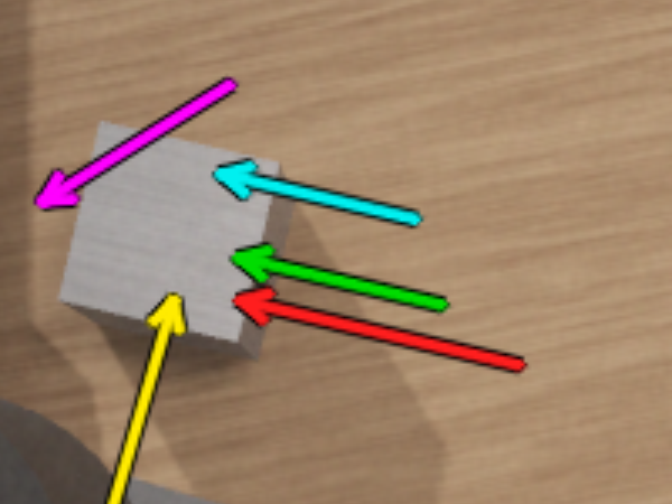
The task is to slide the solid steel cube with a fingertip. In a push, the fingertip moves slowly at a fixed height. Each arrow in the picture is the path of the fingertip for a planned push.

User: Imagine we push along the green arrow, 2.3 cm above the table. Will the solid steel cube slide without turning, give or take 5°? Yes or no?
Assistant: Yes
